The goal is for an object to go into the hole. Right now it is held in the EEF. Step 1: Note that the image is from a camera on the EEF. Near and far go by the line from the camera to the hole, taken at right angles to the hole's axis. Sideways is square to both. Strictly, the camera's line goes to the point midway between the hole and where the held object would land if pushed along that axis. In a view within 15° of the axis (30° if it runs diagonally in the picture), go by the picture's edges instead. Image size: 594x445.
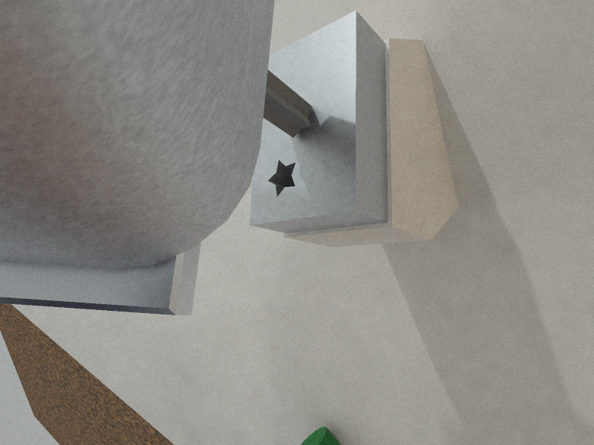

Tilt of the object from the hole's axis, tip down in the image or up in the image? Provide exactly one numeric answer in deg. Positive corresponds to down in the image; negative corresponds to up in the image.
4.5

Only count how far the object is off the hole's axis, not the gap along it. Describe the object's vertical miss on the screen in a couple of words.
Too far up

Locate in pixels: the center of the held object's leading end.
(299, 120)

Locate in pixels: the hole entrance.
(282, 177)

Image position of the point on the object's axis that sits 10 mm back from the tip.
(277, 104)

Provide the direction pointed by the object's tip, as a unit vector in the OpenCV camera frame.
[0.59, 0.23, 0.77]

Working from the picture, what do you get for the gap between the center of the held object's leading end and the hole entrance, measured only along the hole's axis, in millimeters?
1 mm

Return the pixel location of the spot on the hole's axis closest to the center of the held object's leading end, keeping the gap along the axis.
(281, 176)

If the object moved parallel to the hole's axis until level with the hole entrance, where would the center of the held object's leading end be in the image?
(300, 121)

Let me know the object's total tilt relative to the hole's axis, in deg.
4.6 degrees
